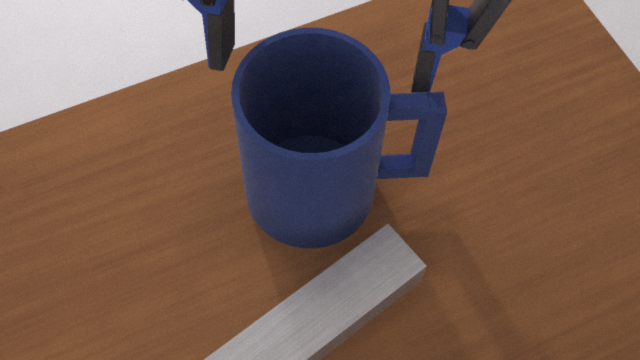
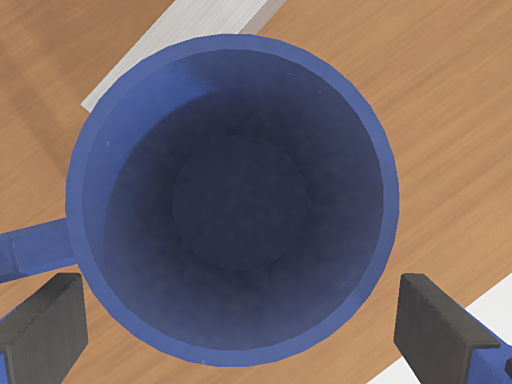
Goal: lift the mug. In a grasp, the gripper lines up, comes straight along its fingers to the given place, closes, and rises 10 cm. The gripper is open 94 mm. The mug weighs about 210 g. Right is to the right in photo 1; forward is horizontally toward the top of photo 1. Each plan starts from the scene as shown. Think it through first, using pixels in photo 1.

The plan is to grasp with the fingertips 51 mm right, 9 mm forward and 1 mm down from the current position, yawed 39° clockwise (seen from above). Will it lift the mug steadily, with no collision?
Open fingertips: (358, 4) and (484, 119)
Their height above the table: 65 mm
Way in: clear.
Between the pads: nothing. They close 6 mm to the side of it.
Answer: No.

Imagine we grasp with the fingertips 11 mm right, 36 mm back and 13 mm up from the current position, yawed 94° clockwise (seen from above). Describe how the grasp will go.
Open fingertips: (317, 206) and (366, 43)
Their height above the table: 79 mm
Way in: clear.
The fingers overlap it by 22 mm from their tips.
Width at the pads: 70 mm
Once gripped, the pads press on it about 5° from head-on.
Weight: about 210 g
Center of mass: (322, 150)
The pads can hold that.
Answer: It's held firmly, and lifts cleanly.

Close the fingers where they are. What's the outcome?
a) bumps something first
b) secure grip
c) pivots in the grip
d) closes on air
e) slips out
Open fingertips: (229, 57) and (411, 89)
Their height above the table: 66 mm
Way in: clear.
The fingers overlap it by 32 mm from their tips.
They meet a corner or a slope.
That's too steep for friction to hold.
Answer: e

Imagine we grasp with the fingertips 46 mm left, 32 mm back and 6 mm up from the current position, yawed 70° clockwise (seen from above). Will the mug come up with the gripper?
Open fingertips: (214, 42) and (233, 207)
Their height above the table: 72 mm
Way in: clear.
The fingers overlap it by 30 mm from their tips.
They meet a corner or a slope.
That's too steep for friction to hold.
Answer: No
